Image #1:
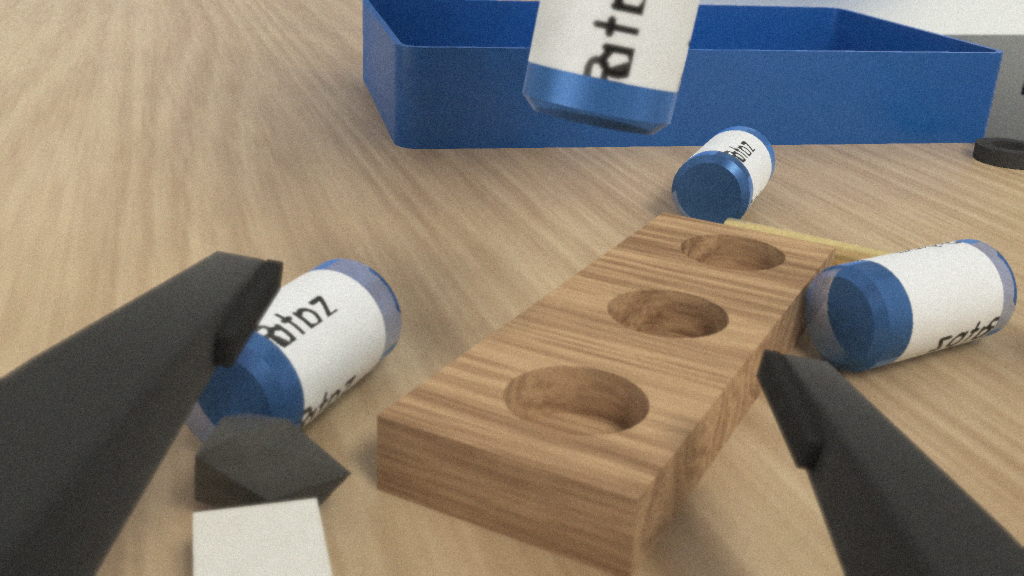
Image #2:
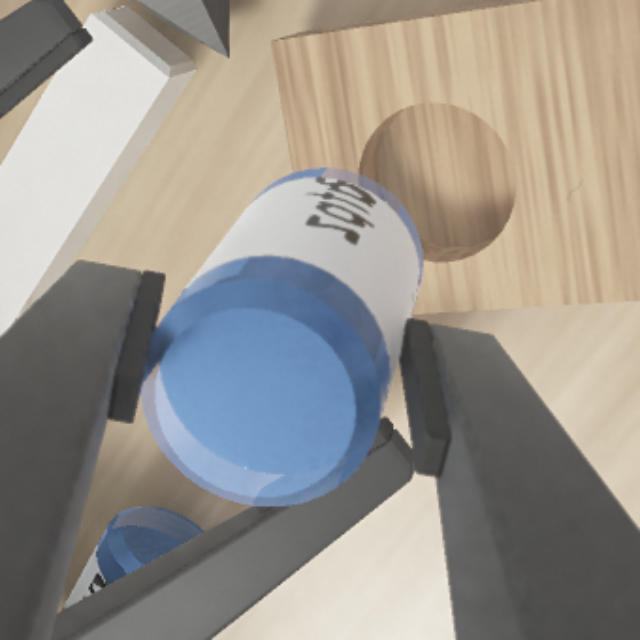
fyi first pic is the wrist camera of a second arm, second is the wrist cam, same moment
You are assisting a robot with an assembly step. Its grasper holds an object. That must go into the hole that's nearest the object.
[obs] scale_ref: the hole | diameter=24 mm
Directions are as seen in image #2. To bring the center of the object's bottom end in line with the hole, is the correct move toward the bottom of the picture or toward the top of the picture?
down

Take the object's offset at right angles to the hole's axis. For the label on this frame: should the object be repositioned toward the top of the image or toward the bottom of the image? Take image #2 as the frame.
Bottom

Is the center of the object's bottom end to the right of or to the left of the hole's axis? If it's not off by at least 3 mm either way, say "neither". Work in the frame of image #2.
neither

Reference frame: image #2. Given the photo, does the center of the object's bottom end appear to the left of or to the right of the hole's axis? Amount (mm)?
0 mm

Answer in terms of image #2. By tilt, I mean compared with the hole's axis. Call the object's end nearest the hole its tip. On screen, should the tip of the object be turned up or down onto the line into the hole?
down

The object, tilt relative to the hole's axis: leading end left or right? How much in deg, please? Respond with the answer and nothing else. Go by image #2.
11° left

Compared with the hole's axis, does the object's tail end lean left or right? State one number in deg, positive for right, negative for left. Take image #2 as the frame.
11

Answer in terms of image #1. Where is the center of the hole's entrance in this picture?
(576, 398)

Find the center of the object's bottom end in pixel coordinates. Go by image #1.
(593, 120)

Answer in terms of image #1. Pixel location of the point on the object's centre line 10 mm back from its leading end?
(608, 52)

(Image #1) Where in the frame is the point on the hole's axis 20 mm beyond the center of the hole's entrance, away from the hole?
(585, 285)

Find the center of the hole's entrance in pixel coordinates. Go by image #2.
(435, 183)

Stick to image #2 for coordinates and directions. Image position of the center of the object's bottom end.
(330, 255)

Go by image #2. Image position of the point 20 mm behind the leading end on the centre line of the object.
(301, 312)

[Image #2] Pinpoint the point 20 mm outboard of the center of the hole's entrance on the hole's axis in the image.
(394, 214)

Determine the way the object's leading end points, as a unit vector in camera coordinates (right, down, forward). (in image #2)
[0.20, -0.31, 0.93]

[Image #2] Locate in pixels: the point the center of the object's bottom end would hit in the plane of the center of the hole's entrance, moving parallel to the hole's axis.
(437, 176)

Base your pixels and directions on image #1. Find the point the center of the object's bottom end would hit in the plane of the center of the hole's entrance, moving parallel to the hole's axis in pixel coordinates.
(572, 396)

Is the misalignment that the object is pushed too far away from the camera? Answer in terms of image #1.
Yes

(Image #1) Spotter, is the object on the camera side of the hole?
No

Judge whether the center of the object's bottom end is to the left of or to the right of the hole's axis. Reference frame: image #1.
left

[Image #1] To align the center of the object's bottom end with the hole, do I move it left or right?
right
